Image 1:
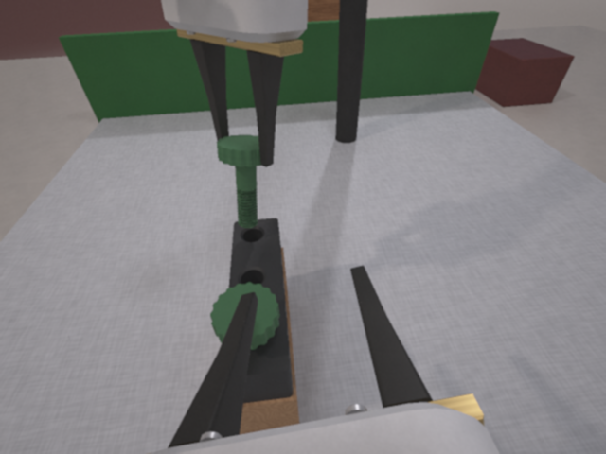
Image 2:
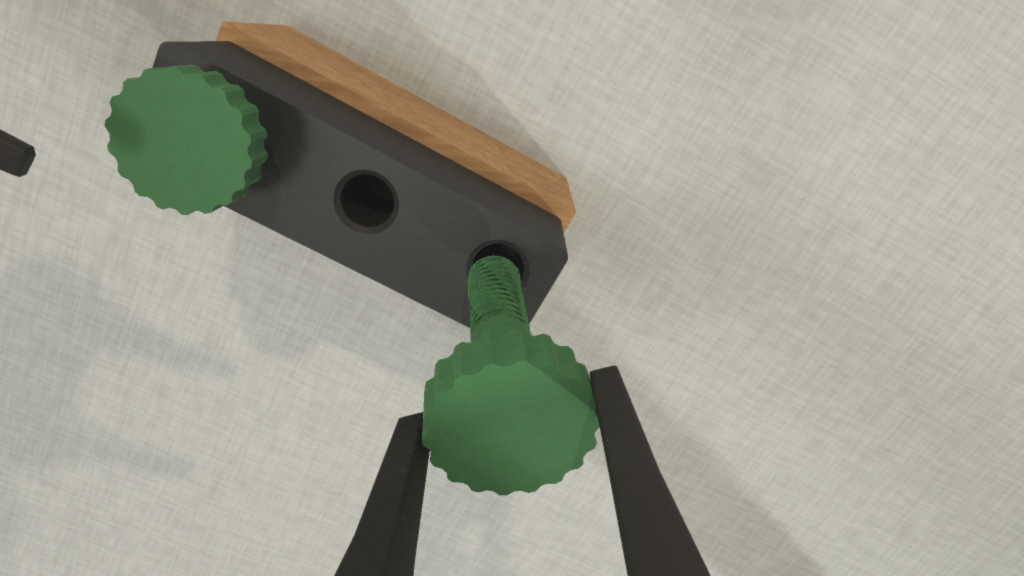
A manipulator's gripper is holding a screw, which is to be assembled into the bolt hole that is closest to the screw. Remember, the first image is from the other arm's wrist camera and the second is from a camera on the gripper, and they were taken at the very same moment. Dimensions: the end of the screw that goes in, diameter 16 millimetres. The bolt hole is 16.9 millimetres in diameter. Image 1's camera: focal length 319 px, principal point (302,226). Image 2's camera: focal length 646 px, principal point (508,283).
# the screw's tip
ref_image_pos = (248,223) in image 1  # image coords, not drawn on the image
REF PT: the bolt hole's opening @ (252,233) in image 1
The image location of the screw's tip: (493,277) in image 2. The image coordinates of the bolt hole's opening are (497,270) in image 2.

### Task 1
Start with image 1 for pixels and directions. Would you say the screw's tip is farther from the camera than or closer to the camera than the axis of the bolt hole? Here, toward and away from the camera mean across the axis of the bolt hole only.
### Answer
closer
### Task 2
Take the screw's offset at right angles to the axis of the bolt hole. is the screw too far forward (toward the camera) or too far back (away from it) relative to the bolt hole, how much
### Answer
too far forward, 1.5 mm
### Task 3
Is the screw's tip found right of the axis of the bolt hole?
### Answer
no
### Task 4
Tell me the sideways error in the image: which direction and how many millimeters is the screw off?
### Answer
Left, 2.0 mm
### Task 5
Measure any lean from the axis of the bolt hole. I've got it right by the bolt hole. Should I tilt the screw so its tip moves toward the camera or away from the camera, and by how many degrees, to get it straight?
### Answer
Tip away from the camera, 9°
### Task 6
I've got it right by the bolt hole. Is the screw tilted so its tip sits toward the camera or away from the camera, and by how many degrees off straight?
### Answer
Tip toward the camera, 9°
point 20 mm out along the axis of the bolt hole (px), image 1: (249,215)
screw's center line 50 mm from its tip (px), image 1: (245,164)
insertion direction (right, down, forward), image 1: [0.03, 0.74, 0.67]
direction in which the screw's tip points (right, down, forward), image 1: [-0.06, 0.85, 0.52]
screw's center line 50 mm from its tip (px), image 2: (506,383)
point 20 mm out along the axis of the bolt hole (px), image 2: (494,292)
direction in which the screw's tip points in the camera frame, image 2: [-0.08, -0.51, 0.86]
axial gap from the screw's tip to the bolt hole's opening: 13.4 mm
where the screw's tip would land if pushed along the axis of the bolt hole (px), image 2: (495,263)
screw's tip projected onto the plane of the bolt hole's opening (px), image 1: (250,235)
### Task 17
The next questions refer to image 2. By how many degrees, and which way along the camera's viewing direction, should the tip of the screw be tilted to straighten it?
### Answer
9° away from the camera
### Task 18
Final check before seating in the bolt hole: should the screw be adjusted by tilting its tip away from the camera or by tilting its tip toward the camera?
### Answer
It should be adjusted by tilting its tip 9° away from the camera.
